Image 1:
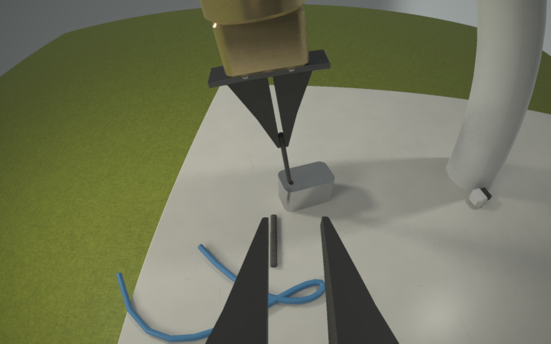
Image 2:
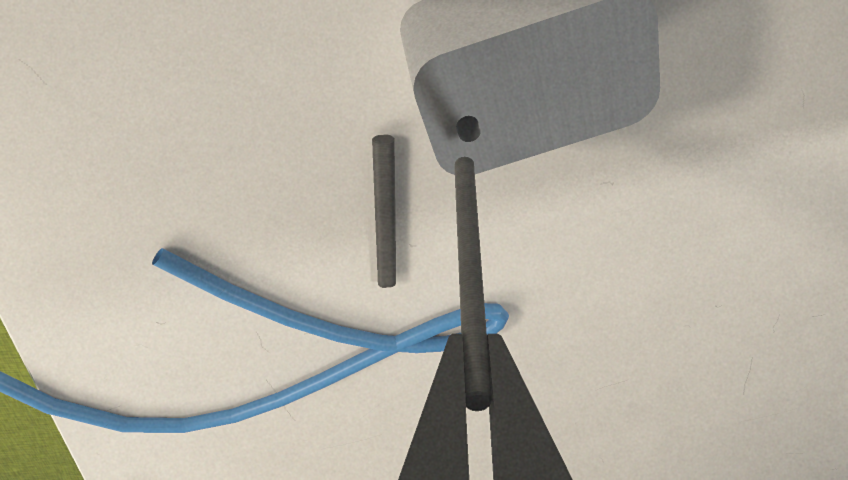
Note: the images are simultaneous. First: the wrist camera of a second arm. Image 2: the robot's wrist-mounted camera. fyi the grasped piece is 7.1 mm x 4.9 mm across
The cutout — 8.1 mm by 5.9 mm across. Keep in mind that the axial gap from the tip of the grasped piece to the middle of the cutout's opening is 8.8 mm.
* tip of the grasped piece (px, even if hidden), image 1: (289, 180)
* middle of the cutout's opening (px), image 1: (291, 182)
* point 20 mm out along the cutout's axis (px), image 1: (291, 169)
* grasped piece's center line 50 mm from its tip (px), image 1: (283, 146)
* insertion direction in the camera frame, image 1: [0.02, 0.73, 0.68]
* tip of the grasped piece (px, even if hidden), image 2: (464, 166)
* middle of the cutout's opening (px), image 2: (468, 129)
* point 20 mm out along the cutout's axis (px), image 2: (483, 174)
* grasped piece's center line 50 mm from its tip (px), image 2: (473, 330)
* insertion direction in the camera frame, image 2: [-0.13, -0.66, 0.74]
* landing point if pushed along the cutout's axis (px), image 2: (458, 146)
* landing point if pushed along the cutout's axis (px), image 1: (289, 185)
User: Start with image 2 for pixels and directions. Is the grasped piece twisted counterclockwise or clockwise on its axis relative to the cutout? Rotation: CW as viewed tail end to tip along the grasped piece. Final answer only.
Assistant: clockwise
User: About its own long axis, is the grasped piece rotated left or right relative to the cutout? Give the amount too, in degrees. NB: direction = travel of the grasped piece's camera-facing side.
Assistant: right, 15°
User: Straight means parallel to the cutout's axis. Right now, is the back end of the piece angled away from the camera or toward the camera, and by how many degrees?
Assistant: Away from the camera, 3 degrees
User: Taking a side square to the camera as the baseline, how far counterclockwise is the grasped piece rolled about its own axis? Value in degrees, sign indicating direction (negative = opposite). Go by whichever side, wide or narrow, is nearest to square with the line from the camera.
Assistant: -4
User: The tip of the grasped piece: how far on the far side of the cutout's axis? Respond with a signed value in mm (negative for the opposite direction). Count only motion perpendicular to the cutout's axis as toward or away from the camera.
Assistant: 4.3
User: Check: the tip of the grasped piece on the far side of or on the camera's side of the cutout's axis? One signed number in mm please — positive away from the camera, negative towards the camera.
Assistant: 4.3
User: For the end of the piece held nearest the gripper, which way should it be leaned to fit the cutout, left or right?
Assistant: right
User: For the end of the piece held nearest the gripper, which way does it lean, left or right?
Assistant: left
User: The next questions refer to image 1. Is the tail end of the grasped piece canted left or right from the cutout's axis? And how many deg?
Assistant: left, 7°
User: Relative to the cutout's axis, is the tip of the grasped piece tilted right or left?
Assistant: right
